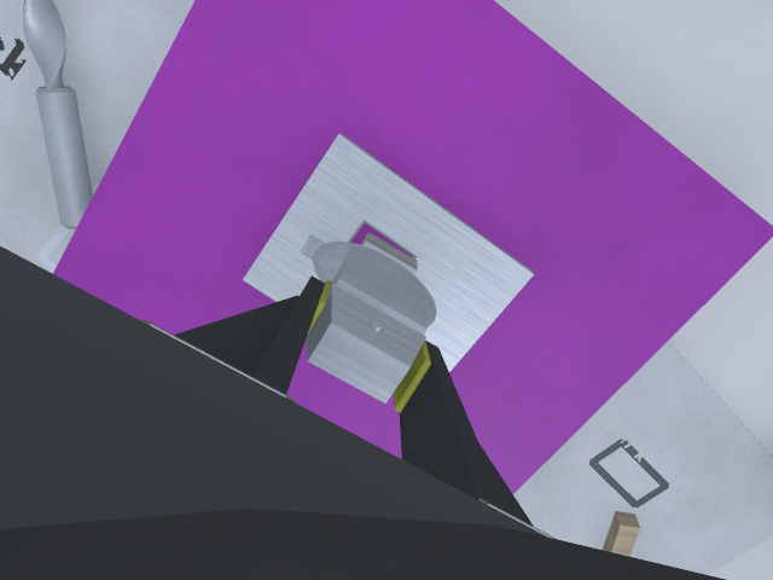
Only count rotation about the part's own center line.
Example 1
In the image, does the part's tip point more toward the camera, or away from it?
away
